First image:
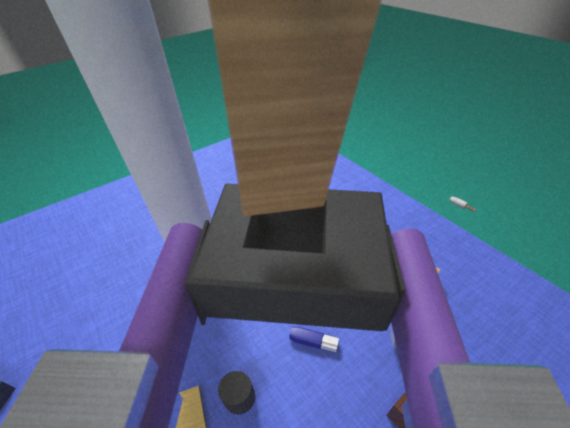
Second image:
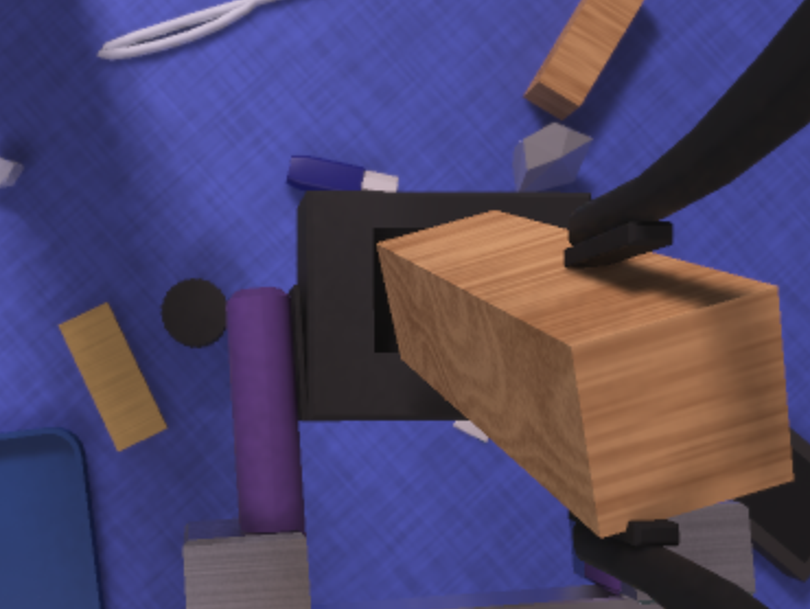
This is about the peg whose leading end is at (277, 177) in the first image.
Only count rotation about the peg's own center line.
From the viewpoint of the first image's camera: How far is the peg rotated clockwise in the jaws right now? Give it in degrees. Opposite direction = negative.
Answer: -16.6
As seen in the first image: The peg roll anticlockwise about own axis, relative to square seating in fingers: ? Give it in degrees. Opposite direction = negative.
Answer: +16.6
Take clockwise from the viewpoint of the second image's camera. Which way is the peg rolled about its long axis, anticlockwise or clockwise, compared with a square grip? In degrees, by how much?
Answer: anticlockwise, 16.6°
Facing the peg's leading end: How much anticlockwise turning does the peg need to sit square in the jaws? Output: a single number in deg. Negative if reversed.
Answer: +16.6
